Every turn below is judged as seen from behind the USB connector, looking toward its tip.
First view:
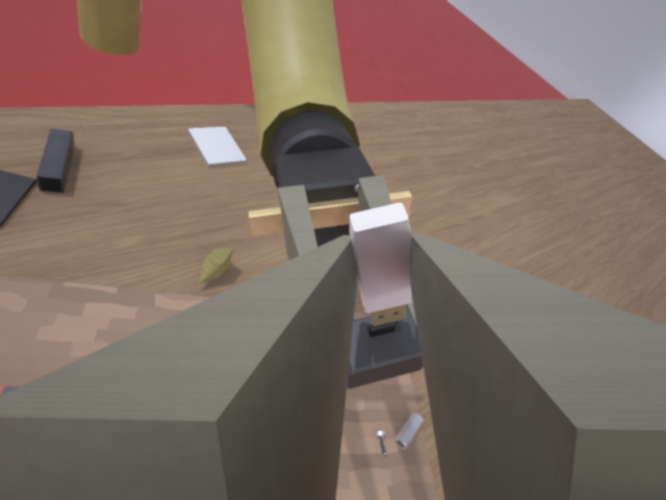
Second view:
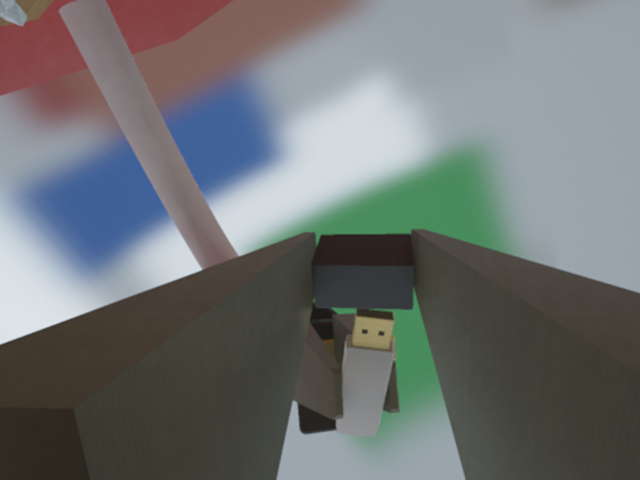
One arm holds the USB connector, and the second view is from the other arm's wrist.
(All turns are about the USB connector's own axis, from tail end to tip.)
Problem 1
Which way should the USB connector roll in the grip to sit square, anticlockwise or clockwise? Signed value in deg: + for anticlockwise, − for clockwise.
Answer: -13
